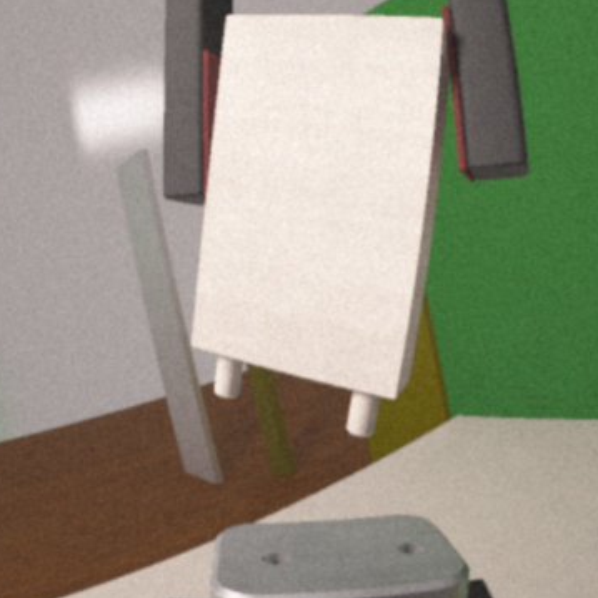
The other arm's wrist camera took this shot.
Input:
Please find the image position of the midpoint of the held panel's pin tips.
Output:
[290, 413]

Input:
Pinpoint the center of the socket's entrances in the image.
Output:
[344, 555]

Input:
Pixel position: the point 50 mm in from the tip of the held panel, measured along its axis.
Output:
[326, 130]

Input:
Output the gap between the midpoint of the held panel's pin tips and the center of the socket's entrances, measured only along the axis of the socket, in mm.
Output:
30.0 mm

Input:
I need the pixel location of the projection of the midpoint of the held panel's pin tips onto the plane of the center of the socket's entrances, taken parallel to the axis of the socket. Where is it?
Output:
[291, 564]

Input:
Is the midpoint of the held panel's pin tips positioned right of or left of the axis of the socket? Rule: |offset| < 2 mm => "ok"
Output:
Left

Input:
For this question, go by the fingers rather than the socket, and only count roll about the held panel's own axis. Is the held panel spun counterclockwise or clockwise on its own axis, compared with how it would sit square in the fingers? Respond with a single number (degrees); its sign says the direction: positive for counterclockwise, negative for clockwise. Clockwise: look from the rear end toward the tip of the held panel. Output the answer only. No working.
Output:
-0.7

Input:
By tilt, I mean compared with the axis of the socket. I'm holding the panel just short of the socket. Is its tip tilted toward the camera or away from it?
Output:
Away from the camera.

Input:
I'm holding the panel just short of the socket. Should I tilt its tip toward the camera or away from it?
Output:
Toward the camera.

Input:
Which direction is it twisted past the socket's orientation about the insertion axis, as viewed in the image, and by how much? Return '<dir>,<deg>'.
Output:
clockwise,27.5

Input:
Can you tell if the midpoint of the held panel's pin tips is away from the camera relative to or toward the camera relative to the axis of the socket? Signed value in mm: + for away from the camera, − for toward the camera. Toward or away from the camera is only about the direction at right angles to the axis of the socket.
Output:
-3.9

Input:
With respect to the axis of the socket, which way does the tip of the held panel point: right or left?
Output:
Left

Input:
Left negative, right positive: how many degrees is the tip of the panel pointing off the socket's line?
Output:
-8.6°
